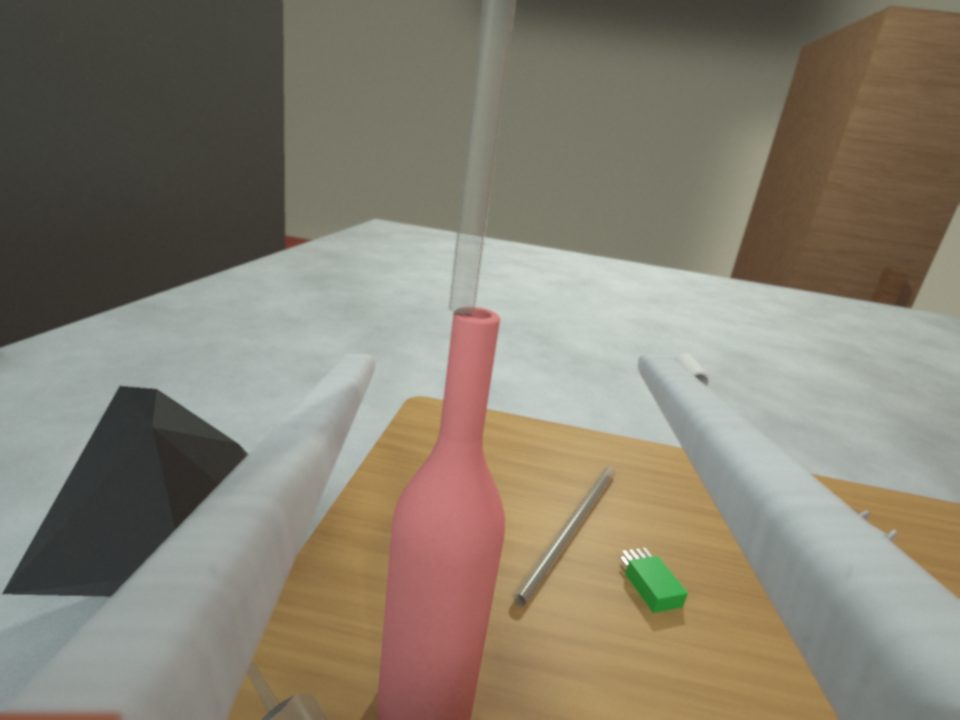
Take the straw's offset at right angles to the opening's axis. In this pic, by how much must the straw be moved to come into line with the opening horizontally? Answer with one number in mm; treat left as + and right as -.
-3.6 mm

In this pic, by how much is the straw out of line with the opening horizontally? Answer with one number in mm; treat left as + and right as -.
+3.6 mm

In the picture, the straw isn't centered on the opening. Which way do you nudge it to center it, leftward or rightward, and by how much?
Rightward, 3.6 mm
